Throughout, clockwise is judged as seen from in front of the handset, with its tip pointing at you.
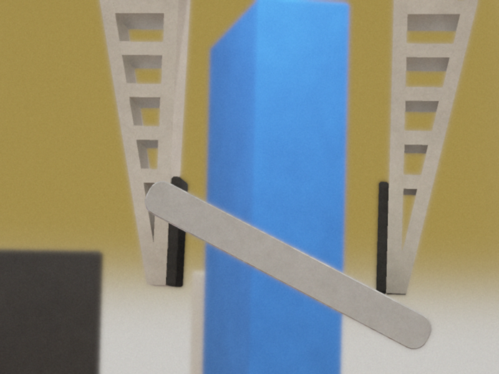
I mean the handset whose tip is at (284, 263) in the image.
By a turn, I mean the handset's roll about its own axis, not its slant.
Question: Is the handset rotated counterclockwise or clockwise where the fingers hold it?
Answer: clockwise
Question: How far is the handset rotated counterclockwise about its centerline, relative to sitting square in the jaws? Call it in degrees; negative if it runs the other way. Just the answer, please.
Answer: -26
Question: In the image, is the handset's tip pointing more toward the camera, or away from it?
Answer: toward
